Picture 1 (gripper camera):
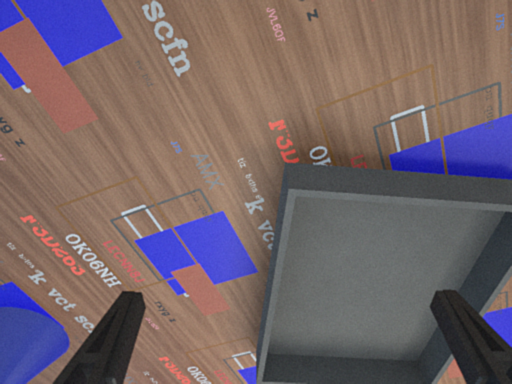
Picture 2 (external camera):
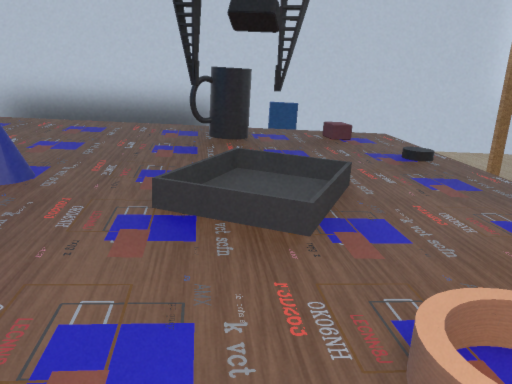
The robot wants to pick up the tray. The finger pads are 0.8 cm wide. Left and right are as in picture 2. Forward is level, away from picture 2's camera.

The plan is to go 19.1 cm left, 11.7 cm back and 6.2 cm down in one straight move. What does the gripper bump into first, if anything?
The cone
